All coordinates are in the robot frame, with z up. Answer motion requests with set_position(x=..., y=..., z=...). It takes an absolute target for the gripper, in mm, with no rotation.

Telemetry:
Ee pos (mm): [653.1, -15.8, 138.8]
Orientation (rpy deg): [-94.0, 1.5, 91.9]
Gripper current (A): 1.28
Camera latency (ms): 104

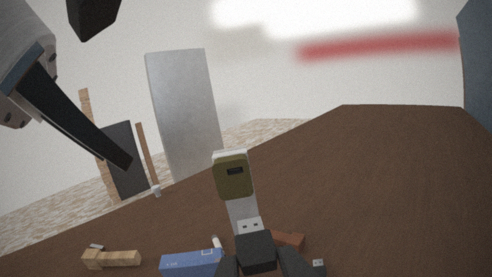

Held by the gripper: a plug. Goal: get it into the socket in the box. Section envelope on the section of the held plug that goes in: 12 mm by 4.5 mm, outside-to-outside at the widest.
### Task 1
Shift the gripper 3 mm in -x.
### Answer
set_position(x=650.1, y=-15.8, z=138.8)
